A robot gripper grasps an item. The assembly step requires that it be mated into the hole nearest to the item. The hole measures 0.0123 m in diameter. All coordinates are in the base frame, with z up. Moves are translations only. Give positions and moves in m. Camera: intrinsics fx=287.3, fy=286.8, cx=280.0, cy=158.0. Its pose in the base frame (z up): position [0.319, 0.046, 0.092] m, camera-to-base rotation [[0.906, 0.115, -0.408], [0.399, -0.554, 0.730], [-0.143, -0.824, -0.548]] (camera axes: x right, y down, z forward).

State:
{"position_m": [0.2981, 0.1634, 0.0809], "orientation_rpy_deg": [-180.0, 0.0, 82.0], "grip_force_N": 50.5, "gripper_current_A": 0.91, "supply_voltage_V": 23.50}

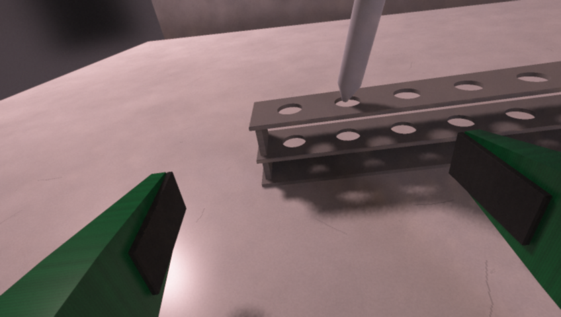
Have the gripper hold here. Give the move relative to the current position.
[0.0000, 0.0000, 0.0000]
